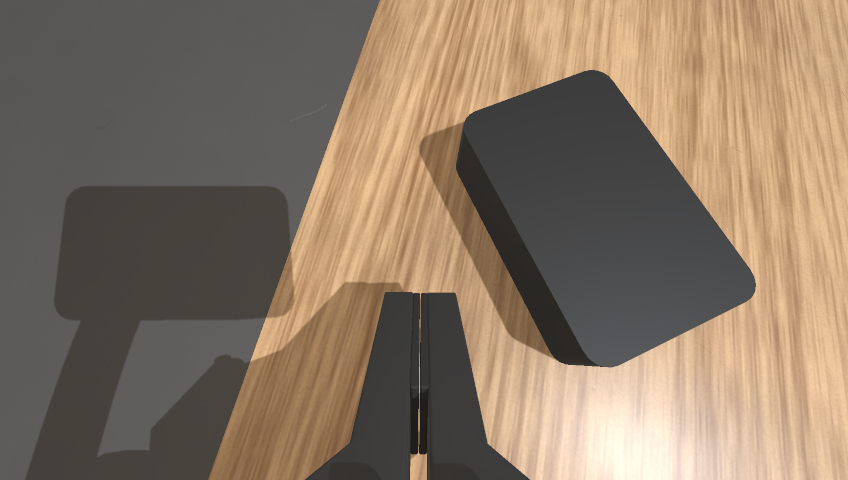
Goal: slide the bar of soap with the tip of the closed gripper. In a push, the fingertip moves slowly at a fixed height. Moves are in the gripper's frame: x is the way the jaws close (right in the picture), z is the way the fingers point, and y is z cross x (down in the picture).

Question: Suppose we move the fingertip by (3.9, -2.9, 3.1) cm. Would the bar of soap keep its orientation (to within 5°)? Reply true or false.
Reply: false
